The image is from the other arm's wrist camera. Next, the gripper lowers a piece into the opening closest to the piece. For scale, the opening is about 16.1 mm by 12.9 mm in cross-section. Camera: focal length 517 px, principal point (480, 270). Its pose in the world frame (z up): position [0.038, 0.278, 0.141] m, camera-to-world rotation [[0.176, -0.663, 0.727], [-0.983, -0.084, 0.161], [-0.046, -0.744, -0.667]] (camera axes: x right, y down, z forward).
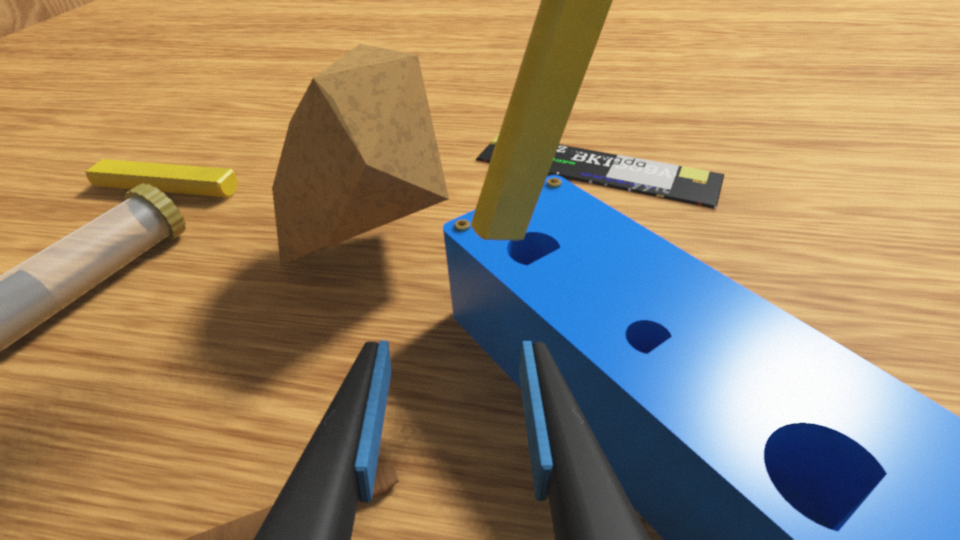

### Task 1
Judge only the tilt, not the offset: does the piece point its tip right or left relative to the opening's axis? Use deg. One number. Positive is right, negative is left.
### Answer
-18.4
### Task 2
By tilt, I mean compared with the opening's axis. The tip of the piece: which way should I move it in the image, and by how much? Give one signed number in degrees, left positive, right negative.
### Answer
-18.4°
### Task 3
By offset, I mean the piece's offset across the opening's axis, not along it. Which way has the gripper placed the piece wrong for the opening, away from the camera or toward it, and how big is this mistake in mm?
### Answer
Toward the camera, 11 mm.
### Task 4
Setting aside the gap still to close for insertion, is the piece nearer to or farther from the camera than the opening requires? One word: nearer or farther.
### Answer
nearer
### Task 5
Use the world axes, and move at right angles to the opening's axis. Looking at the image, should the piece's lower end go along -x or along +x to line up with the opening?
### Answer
+x
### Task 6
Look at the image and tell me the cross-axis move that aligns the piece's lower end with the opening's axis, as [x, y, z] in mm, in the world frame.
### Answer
[11.8, -9.2, 0.0]
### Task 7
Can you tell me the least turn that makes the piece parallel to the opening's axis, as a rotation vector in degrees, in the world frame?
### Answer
[-17, -16, 0]
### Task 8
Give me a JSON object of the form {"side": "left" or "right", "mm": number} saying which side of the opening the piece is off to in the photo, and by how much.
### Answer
{"side": "left", "mm": 11}
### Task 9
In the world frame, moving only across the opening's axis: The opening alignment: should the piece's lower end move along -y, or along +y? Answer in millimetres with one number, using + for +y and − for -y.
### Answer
-9
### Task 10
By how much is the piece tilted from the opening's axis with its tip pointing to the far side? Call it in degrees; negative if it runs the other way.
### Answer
-13.9
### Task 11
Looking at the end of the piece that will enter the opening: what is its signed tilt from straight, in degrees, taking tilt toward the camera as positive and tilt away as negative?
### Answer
13.9°
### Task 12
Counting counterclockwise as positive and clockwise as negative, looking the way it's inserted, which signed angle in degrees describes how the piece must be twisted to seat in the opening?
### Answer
8.4°
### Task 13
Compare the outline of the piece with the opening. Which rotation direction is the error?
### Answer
Clockwise
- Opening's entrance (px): (533, 248)
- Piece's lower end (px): (496, 234)
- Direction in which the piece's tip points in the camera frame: [-0.28, 0.84, 0.47]
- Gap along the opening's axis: 14 mm
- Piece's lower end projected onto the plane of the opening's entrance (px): (497, 271)
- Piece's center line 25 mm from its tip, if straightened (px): (493, 151)
